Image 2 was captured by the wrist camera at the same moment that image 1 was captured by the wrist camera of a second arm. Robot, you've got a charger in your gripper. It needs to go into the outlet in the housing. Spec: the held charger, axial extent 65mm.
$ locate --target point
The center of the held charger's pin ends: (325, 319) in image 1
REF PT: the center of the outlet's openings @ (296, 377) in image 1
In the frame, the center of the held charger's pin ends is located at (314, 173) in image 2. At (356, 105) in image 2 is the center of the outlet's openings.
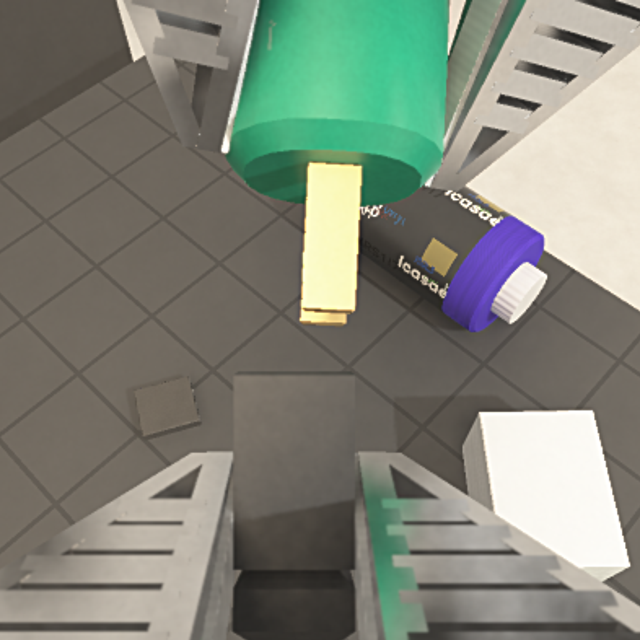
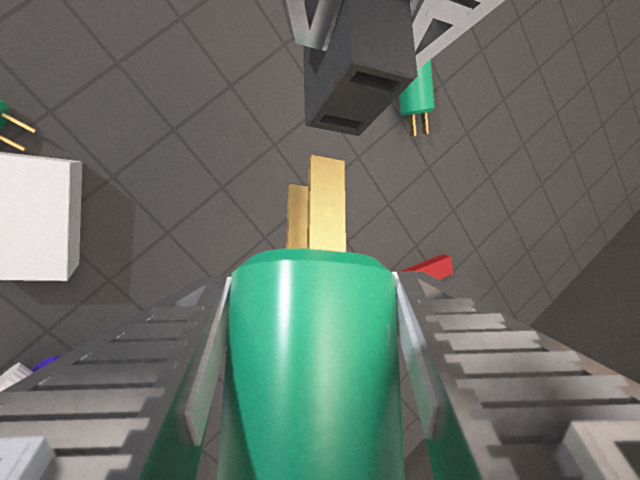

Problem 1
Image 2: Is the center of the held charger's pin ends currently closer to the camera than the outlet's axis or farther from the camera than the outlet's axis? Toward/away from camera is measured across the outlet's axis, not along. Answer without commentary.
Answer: Farther

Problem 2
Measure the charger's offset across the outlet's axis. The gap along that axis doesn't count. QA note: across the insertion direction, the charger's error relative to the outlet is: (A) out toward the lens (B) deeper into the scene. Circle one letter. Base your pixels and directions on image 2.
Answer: B
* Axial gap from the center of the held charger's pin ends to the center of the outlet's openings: 8.4 mm
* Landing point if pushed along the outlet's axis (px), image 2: (313, 133)
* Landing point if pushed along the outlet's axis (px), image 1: (325, 383)

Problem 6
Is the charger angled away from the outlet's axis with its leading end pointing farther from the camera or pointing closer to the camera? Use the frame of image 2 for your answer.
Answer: Farther

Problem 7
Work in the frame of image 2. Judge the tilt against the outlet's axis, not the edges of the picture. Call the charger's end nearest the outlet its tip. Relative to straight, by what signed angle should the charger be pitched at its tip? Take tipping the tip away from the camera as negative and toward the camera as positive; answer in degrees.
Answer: +2°
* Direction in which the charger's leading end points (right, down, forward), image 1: [-0.05, 1.00, -0.02]
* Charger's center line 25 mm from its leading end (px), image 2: (312, 303)

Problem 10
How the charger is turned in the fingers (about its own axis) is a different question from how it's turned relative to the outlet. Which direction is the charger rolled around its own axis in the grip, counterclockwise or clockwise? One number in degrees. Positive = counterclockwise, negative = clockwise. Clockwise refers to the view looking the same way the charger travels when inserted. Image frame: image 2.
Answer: -21
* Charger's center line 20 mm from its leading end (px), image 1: (332, 168)
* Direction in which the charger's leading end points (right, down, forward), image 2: [0.01, -0.96, 0.29]
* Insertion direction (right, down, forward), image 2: [-0.03, -0.97, 0.25]

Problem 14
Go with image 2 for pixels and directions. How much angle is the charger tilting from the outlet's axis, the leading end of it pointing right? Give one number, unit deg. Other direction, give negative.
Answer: +2

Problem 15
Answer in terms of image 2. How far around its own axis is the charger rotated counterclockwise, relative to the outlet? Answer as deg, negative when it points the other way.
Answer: +2

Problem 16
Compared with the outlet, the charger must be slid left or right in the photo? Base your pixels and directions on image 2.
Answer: Right

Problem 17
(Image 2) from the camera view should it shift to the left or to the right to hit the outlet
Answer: to the right
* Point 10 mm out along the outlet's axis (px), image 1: (296, 289)

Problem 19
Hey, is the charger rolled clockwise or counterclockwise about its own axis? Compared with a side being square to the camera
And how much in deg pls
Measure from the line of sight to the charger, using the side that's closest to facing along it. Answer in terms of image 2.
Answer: 20° clockwise
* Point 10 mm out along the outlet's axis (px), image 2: (359, 157)
